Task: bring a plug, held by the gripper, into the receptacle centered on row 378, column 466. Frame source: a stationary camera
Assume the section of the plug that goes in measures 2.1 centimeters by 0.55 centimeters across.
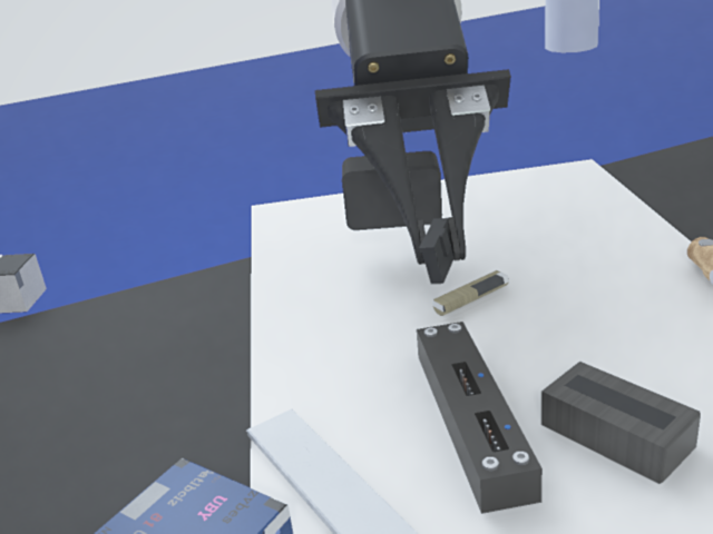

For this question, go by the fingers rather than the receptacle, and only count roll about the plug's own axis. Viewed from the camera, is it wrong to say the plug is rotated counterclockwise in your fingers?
Yes
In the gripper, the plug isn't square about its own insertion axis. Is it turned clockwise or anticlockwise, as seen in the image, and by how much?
clockwise, 22°
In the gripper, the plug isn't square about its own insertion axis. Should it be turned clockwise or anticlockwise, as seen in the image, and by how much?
anticlockwise, 22°
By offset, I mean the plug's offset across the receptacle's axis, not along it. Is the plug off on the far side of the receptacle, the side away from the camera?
Yes
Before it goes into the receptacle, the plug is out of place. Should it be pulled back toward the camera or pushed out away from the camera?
Pulled back
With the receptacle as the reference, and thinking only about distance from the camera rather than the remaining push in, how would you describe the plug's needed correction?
Closer to the camera
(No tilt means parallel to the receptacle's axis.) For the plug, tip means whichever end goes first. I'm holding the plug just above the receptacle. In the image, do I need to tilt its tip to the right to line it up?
No
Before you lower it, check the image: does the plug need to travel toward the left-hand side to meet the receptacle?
No
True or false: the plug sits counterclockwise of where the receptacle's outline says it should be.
False.
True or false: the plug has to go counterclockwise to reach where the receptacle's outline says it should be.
True.
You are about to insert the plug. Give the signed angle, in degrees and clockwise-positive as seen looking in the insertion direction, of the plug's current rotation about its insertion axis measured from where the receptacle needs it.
+29°
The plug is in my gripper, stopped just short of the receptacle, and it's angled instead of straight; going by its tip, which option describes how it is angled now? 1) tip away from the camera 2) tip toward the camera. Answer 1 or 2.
1
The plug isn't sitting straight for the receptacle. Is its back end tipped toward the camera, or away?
Toward
